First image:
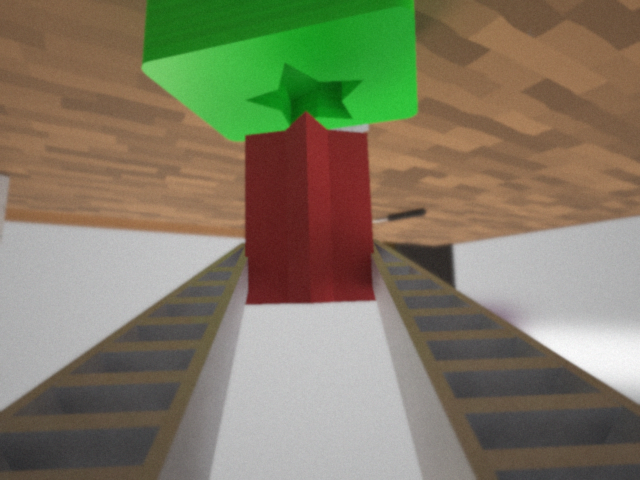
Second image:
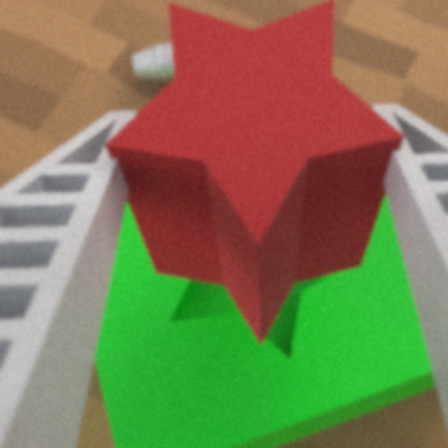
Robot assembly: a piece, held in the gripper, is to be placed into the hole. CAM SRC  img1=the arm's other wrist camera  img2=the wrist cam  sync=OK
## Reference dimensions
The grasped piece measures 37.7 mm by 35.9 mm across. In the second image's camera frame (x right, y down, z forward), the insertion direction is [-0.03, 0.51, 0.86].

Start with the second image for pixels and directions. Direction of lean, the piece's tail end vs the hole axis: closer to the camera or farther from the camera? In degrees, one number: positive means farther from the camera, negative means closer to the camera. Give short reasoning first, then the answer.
Leading end at (258, 238)
50 mm back along its center line: (254, 104)
If it were straight, that would be at (262, 102)
The difference has a component of 2.1 px closer to the camera
At about 6.56 px/mm, that's 2.1 / 6.56 = 0.3 mm
Its tail end leans asin(0.3 / 50) = 0° that way
Answer: 0
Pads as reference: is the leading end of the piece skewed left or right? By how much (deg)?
0°
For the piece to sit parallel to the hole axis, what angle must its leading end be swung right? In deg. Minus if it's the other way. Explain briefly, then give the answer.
Leading end at (258, 238)
50 mm back along its center line: (254, 104)
If it were straight, that would be at (262, 102)
The difference has a component of 8.1 px left
At about 7.62 px/mm, that's 8.1 / 7.62 = 1.1 mm
Its tail end leans asin(1.1 / 50) = 1° that way, so its leading end points right
Answer: -1
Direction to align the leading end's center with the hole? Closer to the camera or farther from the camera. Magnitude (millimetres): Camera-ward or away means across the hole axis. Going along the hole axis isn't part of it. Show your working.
The second image: leading end at (258, 238), hole at (255, 259)
The first image: leading end at (306, 142), hole at (307, 100)
Let g be the gap along the axis, d the offset away from the second image's camera, and s the offset to the right in the second image
s ≈ 0.4 mm
In the second image it looks 4.0 mm out along the axis: 0.33 g + 0.95 d = 4.0
In the first image it looks 12.6 mm out along the axis: 0.87 g + 0.5 d - 0.02 s = 12.6
Solving: g = 15.1 mm, d = -1.0 mm
Answer: Farther, 1.0 mm
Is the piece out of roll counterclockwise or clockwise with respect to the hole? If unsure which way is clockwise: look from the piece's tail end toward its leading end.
Clockwise
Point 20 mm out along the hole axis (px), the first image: (307, 157)
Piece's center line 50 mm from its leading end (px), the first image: (310, 297)
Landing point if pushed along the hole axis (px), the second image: (257, 264)
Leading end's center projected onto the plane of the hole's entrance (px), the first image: (306, 99)
